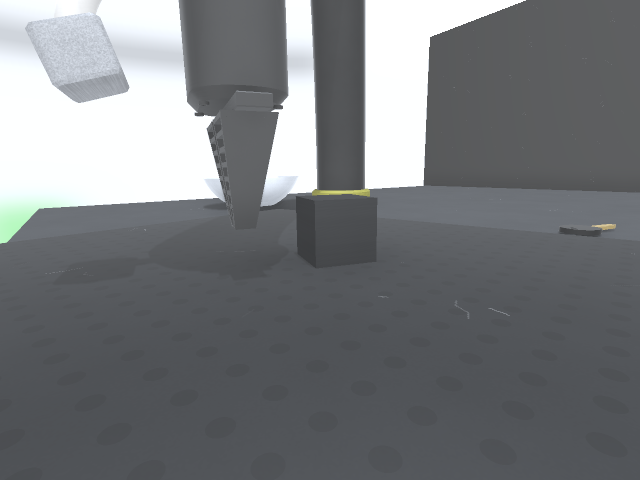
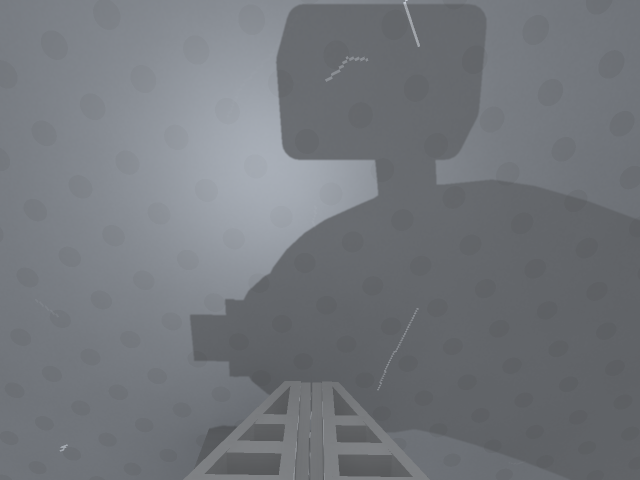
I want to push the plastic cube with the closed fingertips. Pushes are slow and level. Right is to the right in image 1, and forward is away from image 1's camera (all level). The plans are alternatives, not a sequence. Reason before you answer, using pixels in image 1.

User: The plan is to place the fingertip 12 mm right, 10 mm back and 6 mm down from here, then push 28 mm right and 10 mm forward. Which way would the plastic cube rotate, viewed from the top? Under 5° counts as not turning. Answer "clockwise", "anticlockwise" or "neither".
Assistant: Center of mass: (334, 227)
Path: (262, 241) to (314, 237)
Looking along the push, its line passes 1 mm left of the center of mass.
That leaves almost no lever to turn it.
Answer: neither

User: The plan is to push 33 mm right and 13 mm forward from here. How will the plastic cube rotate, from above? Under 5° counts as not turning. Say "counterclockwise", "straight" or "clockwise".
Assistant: Center of mass: (334, 227)
Path: (243, 227) to (303, 222)
Looking along the push, its line passes 17 mm left of the center of mass.
Pushing on the left turns it clockwise.
Answer: clockwise

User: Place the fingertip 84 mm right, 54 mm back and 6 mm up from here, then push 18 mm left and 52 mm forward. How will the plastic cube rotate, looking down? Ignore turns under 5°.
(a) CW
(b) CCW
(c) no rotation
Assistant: Center of mass: (334, 227)
Path: (421, 231) to (361, 215)
Looking along the push, its line passes 12 mm right of the center of mass.
Pushing on the right turns it counterclockwise.
Answer: b

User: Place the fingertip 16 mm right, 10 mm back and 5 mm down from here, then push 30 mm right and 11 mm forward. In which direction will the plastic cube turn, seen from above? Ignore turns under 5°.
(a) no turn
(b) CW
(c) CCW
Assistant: Center of mass: (334, 227)
Path: (269, 239) to (325, 235)
The line of the push goes through the center of mass.
That leaves almost no lever to turn it.
Answer: a

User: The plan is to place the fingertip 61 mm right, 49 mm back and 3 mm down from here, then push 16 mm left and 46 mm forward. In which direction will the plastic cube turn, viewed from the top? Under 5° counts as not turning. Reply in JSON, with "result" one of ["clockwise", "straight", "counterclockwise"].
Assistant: Center of mass: (334, 227)
Path: (362, 251) to (323, 232)
Looking along the push, its line passes 8 mm left of the center of mass.
Pushing on the left turns it clockwise.
Answer: {"result": "clockwise"}

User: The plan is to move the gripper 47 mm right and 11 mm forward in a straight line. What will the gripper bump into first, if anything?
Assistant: Path of the gripper's tip: (243, 227) to (327, 223)
Height above the table: 19 mm to 19 mm
After 23 mm, a finger hits the plastic cube at (305, 198).
Answer: The plastic cube

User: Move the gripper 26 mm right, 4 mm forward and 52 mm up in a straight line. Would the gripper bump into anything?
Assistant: Path of the gripper's tip: (243, 227) to (287, 131)
Height above the table: 19 mm to 71 mm
Nothing is in the way.
Answer: No

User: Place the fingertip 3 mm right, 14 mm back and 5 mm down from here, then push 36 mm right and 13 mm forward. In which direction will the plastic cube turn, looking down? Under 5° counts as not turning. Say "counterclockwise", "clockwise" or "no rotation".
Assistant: Center of mass: (334, 227)
Path: (243, 241) to (313, 235)
The line of the push goes through the center of mass.
That leaves almost no lever to turn it.
Answer: no rotation
